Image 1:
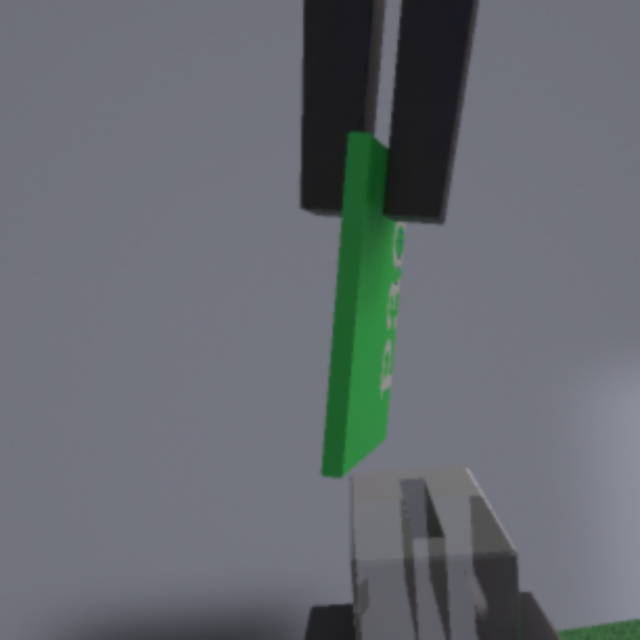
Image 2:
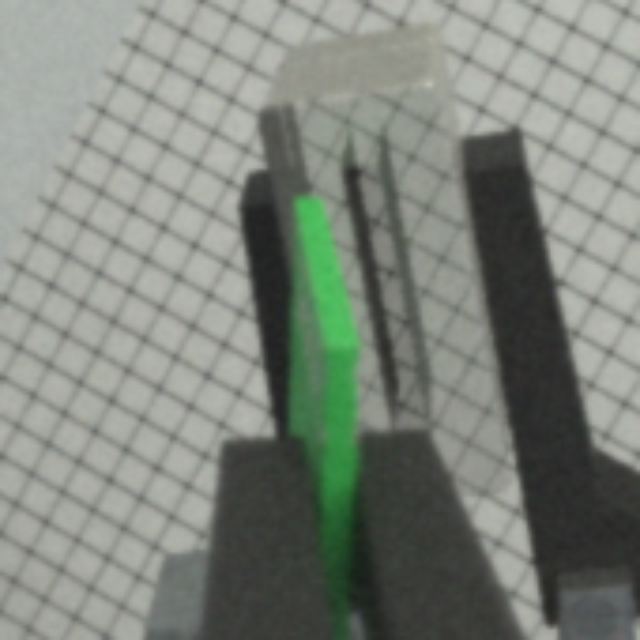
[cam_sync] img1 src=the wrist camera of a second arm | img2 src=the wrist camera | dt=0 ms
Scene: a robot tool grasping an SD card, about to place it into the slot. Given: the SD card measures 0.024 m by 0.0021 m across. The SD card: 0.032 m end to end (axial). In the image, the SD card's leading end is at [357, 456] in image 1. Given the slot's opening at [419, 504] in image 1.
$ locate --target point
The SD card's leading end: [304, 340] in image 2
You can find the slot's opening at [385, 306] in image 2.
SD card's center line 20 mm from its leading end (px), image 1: [373, 269]
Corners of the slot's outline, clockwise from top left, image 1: [398, 479], [424, 478], [445, 536], [412, 539]
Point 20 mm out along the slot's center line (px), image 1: [408, 320]
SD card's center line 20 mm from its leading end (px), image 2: [322, 444]
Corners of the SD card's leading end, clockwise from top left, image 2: [294, 197], [321, 197], [313, 477], [288, 477]
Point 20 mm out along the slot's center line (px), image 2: [374, 410]
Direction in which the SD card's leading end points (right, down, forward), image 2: [-0.02, -0.23, 0.97]
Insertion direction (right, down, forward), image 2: [0.13, -0.26, 0.96]
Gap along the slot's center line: 6 mm
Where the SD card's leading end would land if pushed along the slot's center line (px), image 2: [310, 313]
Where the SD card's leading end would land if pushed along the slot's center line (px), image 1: [360, 508]

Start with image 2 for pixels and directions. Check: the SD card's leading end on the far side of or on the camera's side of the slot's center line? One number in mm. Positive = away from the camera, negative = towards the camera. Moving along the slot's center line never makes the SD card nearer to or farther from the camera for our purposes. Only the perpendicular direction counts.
2

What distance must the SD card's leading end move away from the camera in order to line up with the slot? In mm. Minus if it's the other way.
-2

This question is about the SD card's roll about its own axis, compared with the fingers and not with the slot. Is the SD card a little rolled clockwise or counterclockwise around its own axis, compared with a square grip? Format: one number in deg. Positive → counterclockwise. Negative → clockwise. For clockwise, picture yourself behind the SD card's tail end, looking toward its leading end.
-4

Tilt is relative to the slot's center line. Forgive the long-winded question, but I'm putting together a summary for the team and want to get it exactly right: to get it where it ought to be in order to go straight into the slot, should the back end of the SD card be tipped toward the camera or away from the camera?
Away

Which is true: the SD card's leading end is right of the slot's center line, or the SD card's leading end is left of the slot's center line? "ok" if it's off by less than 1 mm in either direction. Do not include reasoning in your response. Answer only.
Left

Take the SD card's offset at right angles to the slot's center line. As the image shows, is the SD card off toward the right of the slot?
No

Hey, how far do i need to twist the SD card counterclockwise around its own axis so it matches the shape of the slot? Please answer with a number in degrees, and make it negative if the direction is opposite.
12

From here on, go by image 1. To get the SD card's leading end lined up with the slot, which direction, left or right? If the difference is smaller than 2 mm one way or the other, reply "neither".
Right

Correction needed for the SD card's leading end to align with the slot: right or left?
Right
